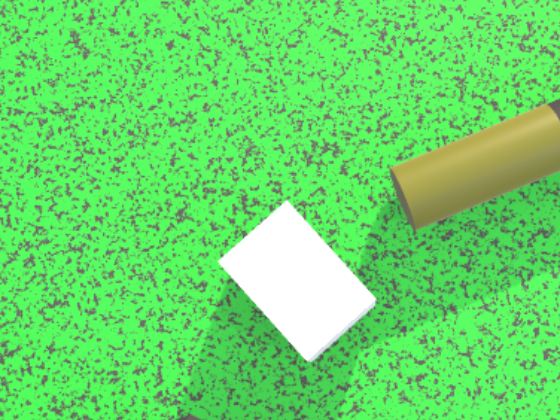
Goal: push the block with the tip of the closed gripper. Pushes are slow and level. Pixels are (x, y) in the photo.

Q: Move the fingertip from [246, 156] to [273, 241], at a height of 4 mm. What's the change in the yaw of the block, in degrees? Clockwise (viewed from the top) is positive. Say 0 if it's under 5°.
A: 0
